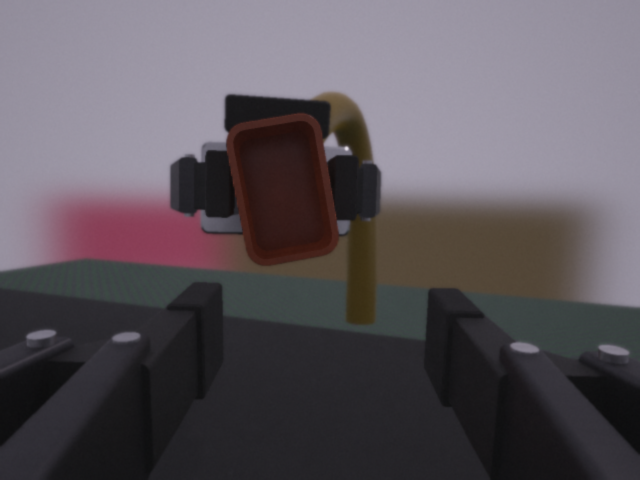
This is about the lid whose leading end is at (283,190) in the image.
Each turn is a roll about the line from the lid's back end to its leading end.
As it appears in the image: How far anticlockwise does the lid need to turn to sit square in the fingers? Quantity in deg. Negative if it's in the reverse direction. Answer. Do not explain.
-12
